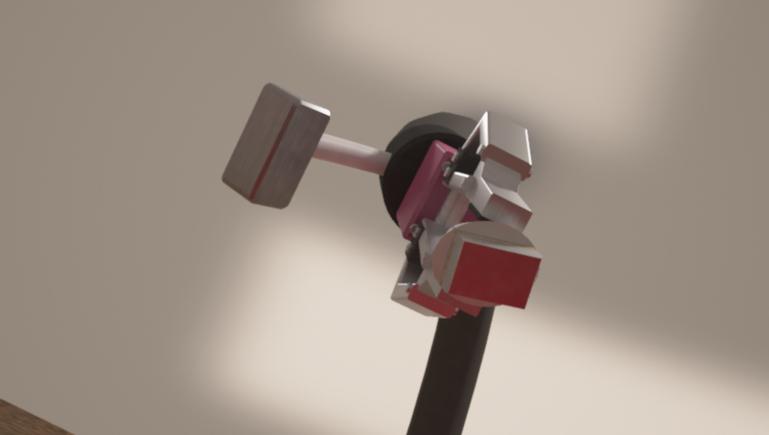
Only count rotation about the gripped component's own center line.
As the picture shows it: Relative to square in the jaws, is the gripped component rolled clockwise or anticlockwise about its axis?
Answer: anticlockwise
